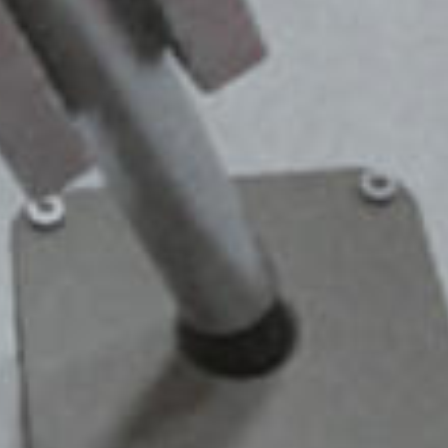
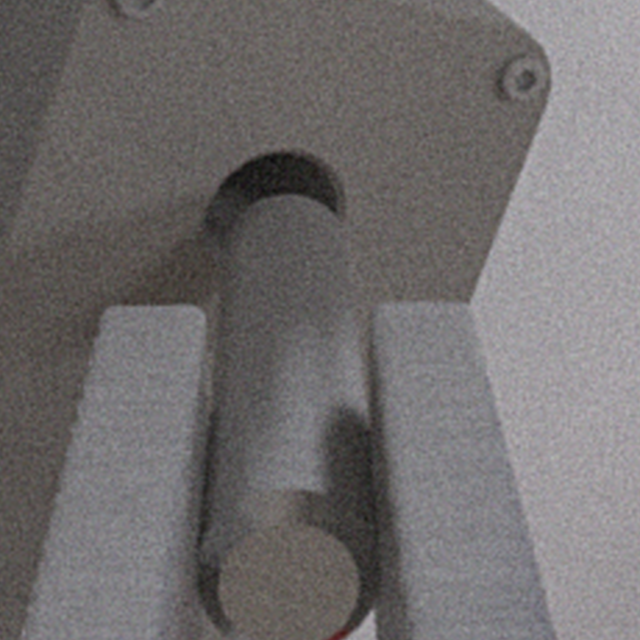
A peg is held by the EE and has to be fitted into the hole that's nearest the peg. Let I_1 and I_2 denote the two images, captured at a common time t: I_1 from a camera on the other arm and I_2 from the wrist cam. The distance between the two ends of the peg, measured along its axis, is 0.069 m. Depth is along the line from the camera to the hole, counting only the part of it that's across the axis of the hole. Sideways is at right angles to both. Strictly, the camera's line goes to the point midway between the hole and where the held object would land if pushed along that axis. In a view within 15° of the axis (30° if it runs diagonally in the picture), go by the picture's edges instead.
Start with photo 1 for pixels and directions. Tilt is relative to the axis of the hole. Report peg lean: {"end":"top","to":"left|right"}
{"end":"top","to":"left"}
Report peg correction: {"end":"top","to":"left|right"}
{"end":"top","to":"right"}
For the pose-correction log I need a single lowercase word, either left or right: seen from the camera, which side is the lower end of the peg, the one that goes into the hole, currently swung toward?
right
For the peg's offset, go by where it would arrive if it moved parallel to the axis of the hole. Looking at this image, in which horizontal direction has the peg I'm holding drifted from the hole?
To the left.
